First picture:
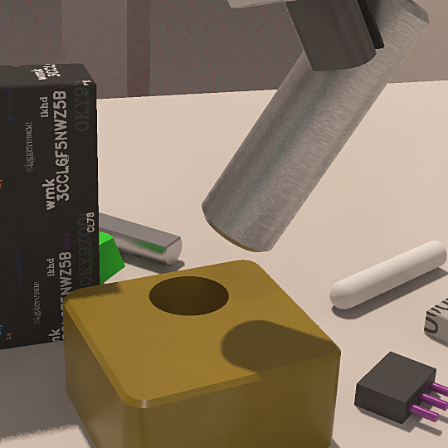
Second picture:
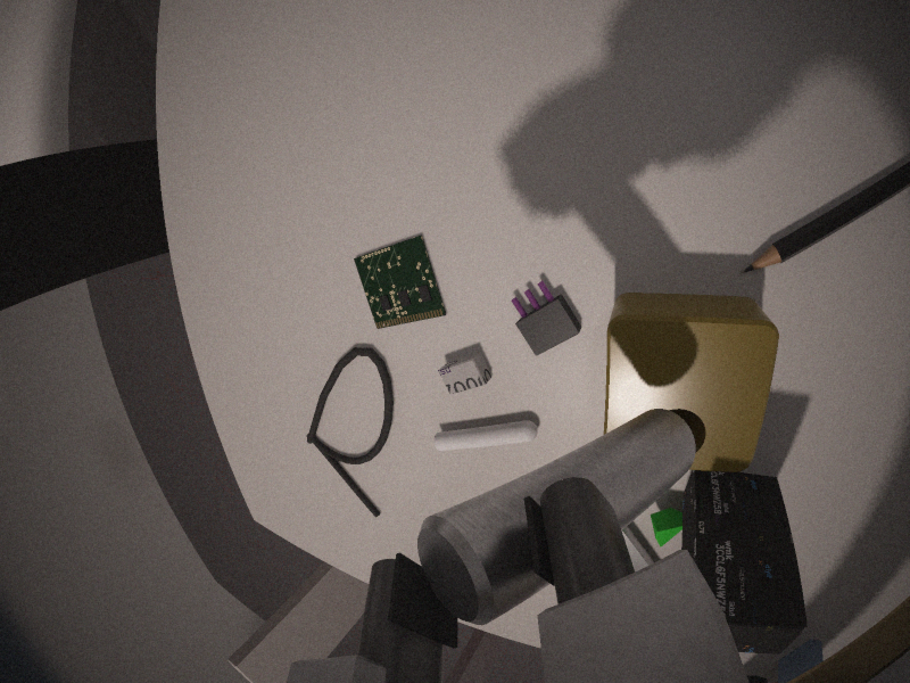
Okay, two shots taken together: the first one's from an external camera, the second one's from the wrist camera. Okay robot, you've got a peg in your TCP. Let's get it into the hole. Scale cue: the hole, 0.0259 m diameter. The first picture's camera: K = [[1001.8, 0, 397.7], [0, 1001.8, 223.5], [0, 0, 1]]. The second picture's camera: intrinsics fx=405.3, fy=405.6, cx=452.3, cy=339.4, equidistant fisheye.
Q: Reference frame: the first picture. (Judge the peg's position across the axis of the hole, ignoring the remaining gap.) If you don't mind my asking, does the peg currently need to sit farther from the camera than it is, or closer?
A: farther
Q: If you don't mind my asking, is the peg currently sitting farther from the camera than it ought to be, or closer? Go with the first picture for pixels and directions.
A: closer
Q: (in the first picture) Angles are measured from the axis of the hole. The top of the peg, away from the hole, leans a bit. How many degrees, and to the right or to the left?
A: 29° to the right
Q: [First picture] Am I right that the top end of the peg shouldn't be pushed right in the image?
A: Yes
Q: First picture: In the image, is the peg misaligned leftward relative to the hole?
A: No
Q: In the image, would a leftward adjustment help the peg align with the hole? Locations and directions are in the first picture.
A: Yes
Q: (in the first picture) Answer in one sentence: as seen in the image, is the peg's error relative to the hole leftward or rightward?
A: Its error is rightward.
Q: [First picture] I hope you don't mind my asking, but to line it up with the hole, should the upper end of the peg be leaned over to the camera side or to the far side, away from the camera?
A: Camera side
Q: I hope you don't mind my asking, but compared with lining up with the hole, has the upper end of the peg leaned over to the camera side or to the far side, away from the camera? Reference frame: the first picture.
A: Far side
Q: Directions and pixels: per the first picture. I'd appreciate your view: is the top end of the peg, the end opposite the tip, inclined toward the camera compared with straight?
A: No
